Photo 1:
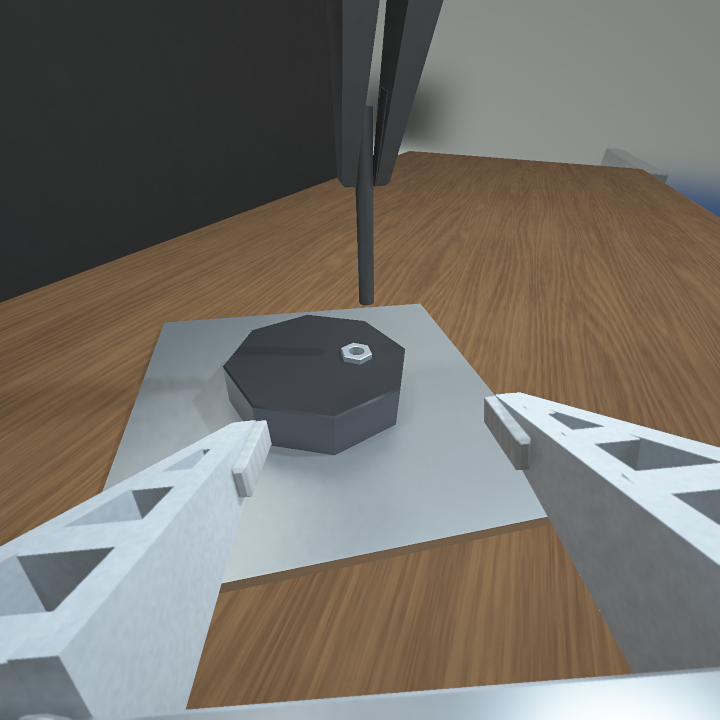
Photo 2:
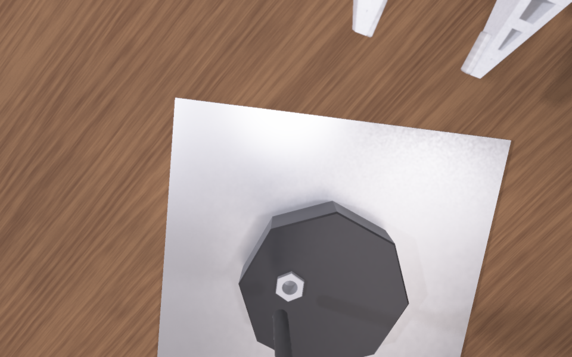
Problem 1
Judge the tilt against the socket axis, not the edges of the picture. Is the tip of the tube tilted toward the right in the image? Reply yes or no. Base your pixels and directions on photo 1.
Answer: yes

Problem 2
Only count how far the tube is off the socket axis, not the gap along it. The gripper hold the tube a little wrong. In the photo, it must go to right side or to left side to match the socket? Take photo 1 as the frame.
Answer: Left side

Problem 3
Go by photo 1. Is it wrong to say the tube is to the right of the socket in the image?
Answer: No

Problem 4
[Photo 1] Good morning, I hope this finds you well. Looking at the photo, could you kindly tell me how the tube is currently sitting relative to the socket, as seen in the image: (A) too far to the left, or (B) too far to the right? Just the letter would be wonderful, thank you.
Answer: B

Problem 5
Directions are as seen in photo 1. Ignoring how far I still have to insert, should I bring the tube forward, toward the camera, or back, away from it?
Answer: I should bring it forward.

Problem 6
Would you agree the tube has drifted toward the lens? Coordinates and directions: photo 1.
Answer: No
